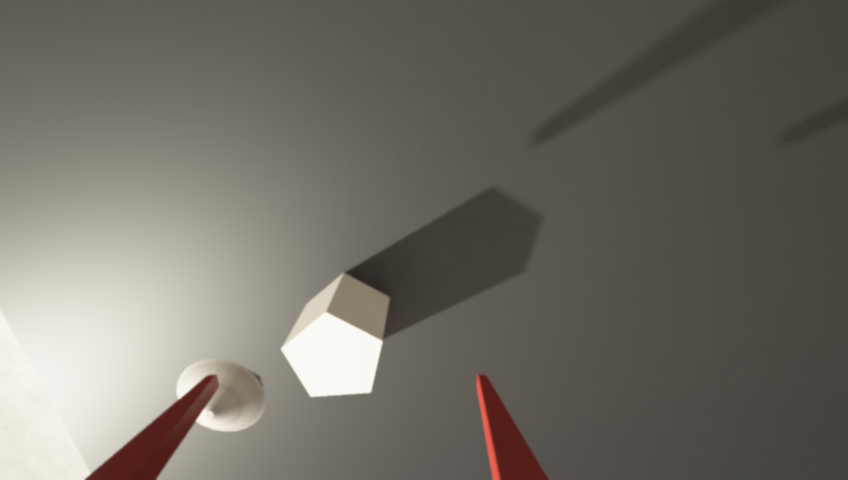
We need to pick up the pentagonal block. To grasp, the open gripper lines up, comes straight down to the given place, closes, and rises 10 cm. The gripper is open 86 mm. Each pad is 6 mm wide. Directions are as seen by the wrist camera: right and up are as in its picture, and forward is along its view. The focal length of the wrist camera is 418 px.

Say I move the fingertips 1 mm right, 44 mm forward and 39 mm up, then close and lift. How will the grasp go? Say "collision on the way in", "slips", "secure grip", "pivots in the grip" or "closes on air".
closes on air

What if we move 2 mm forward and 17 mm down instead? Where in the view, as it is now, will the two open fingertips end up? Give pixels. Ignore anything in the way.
[220, 428] and [476, 428]

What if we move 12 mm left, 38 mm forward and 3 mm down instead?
[233, 357] and [436, 356]
